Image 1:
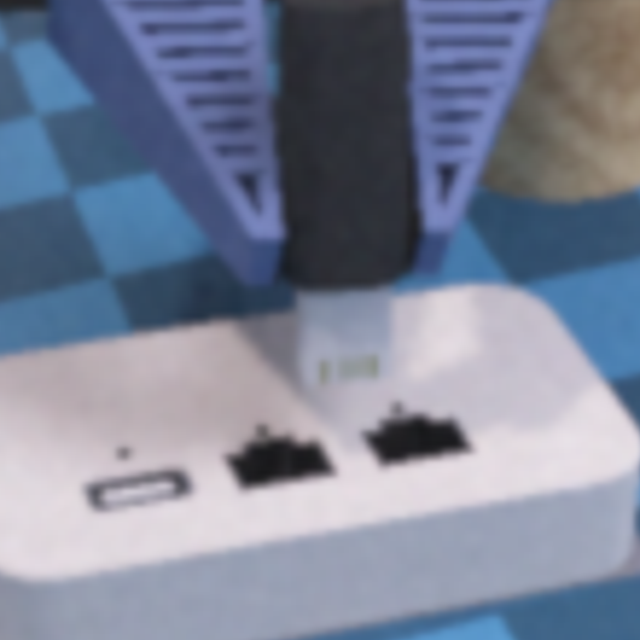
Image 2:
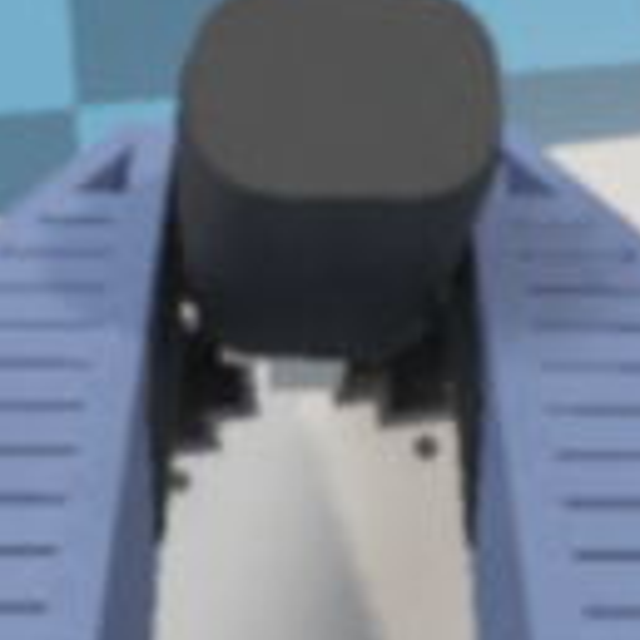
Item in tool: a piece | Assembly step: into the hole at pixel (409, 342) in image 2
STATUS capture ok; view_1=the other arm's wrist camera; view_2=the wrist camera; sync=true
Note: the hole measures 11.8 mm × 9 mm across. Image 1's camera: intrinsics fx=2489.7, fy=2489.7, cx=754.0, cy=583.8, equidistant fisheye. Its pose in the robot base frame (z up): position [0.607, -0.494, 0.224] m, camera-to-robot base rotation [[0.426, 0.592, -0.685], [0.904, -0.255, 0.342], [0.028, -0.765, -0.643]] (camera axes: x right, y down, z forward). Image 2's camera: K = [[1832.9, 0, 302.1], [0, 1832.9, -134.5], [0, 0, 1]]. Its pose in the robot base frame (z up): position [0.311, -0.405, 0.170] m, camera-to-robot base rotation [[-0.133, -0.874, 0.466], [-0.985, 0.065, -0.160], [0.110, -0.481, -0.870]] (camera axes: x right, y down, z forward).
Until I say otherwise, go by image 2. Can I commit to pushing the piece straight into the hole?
No. Swing the piece's rear end 3 degrees up in the image, pivoting on its tip. Twist it 8 degrees counterclockwise, as seen from its rear end. Shift the piece 8.8 mm right and 1.4 mm up in the image. Then guide it straight in.
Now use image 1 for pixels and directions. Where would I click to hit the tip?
(345, 371)
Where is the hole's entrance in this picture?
(280, 465)
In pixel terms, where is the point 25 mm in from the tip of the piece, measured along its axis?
(343, 202)
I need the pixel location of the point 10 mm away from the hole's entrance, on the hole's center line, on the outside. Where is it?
(281, 403)
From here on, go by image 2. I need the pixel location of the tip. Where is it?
(302, 317)
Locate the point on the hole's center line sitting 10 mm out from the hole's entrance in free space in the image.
(417, 310)
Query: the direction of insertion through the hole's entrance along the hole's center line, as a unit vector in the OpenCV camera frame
[-0.01, 0.47, 0.88]
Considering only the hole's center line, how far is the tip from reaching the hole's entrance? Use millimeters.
13.4 mm
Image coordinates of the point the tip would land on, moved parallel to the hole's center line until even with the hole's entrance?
(300, 359)
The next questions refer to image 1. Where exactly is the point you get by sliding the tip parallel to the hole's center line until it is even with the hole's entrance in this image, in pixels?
(342, 453)
